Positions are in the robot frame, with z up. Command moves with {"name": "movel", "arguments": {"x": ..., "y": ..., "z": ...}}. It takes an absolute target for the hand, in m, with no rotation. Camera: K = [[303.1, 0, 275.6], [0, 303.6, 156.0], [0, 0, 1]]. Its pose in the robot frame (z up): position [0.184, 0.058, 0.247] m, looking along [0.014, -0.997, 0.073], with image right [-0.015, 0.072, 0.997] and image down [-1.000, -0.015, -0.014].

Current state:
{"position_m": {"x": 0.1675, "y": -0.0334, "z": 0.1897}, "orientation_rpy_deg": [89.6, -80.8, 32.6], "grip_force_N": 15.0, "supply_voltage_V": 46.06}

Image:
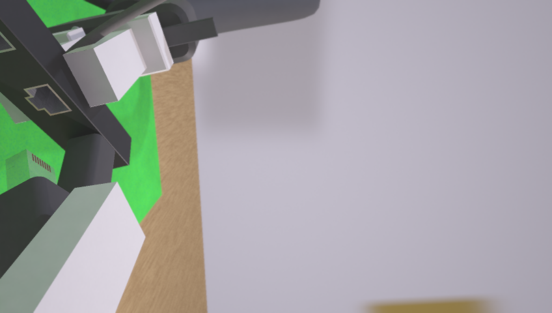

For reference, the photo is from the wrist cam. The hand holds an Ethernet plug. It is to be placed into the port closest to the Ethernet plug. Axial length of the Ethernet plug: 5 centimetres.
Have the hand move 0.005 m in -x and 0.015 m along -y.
{"name": "movel", "arguments": {"x": 0.1625, "y": -0.0484, "z": 0.1897}}

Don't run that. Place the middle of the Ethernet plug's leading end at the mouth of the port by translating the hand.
{"name": "movel", "arguments": {"x": 0.1904, "y": -0.0434, "z": 0.1890}}
